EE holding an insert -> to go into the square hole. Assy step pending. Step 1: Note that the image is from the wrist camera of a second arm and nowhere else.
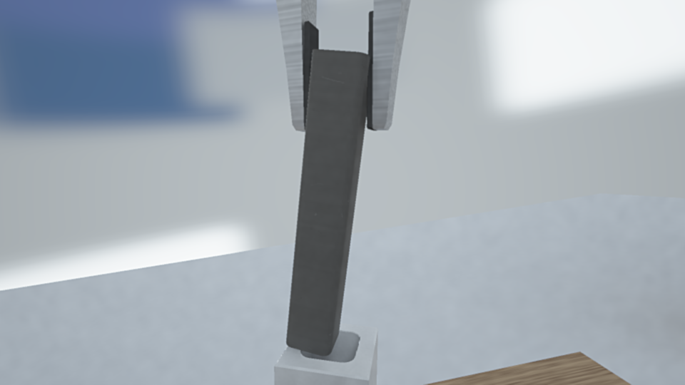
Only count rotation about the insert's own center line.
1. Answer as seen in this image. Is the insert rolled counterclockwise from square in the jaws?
yes
